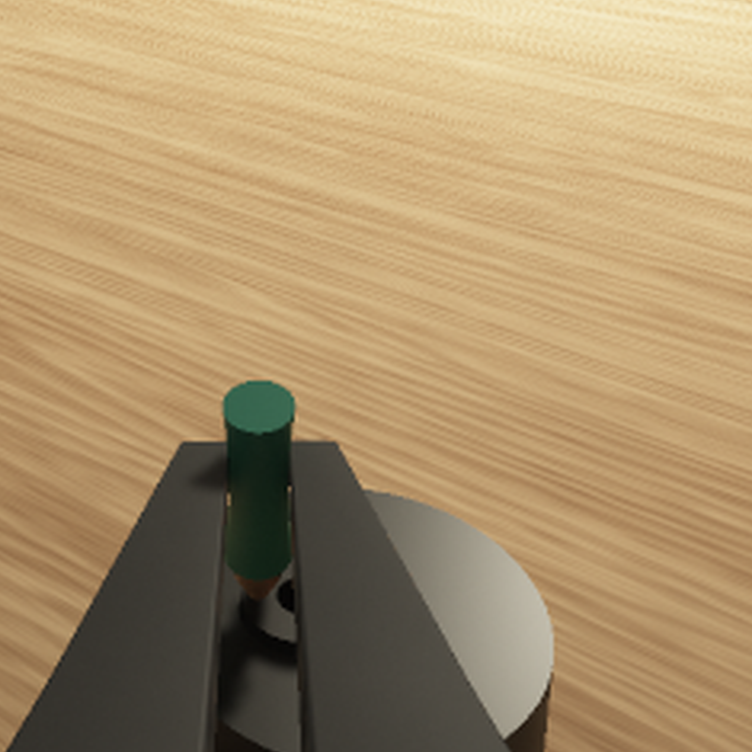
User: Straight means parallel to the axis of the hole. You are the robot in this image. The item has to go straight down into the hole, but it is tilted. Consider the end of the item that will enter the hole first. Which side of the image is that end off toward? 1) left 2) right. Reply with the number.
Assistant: 2
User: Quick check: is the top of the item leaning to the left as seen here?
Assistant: Yes.
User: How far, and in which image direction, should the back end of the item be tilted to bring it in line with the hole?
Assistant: 2° to the right
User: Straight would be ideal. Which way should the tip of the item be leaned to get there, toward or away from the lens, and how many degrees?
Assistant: Toward the lens, 12°
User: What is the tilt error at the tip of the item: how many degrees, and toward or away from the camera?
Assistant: 12° away from the camera
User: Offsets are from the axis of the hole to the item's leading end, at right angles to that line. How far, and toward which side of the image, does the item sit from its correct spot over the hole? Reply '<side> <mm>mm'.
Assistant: left 6.5mm
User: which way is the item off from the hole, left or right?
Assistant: left
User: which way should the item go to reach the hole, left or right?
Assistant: right
